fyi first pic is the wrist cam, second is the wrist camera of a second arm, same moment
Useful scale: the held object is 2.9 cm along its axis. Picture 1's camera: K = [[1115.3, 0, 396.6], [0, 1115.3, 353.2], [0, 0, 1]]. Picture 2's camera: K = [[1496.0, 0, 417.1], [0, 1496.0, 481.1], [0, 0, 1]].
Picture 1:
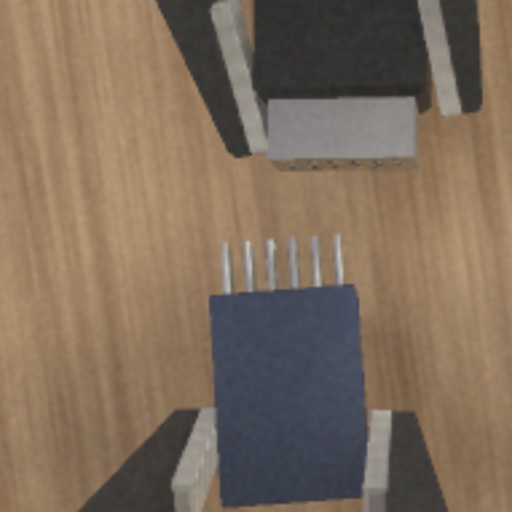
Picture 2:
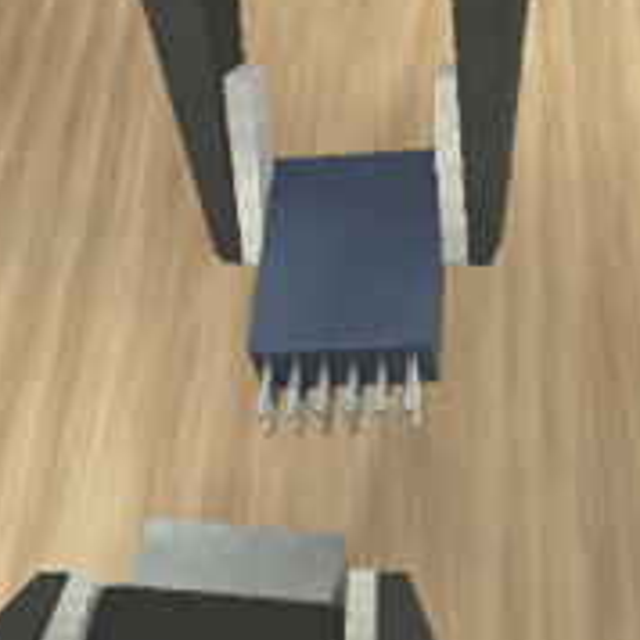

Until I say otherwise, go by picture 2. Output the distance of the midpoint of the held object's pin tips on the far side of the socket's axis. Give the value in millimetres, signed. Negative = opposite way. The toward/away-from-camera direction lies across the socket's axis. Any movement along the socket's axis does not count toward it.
-7
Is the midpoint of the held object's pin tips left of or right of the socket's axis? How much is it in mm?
5 mm right
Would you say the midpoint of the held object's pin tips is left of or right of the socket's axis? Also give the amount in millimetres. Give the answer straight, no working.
5 mm right
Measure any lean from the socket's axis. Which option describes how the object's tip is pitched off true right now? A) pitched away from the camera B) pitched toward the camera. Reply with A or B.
A
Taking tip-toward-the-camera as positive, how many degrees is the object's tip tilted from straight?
-2 degrees
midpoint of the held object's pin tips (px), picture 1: (281, 241)
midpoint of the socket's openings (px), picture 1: (344, 164)
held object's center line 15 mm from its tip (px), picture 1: (290, 372)
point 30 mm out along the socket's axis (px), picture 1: (342, 418)
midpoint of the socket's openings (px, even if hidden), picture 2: (252, 548)
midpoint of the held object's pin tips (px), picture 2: (338, 423)
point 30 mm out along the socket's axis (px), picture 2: (315, 292)
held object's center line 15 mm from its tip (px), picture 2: (351, 288)
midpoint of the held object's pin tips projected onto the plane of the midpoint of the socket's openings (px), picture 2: (317, 517)
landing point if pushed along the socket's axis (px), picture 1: (282, 155)
